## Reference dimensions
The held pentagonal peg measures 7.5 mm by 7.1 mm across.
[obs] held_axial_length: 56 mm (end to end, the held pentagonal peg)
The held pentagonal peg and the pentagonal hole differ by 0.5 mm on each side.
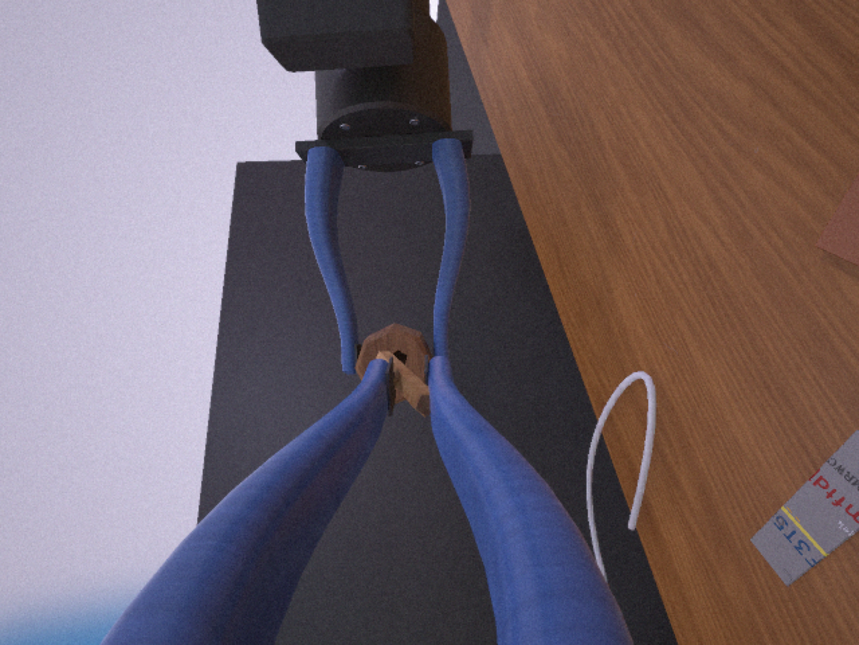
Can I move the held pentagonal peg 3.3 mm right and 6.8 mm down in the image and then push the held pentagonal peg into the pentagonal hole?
Not yet. Swing the held pentagonal peg's tail end 20.1° left, pivoting on its leading end. Roll it 26.1° clockwise, as seen from its tail end. Then make that move, and guide it straight in.
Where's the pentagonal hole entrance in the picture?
[398, 359]
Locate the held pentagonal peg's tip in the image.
[383, 358]
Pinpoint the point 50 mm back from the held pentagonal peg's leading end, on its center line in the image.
[420, 397]
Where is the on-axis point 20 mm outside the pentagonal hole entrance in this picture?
[394, 368]
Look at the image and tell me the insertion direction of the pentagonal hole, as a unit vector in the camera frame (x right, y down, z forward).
[0.02, -0.12, 0.99]
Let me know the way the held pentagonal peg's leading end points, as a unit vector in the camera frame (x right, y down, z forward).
[-0.32, -0.15, 0.93]
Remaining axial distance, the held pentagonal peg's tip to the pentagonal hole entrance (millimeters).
Hard to tell from nearly end-on: roughly 14 to 35 mm. A side view would settle it.
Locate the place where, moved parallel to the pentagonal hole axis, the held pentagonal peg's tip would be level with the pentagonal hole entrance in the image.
[391, 345]
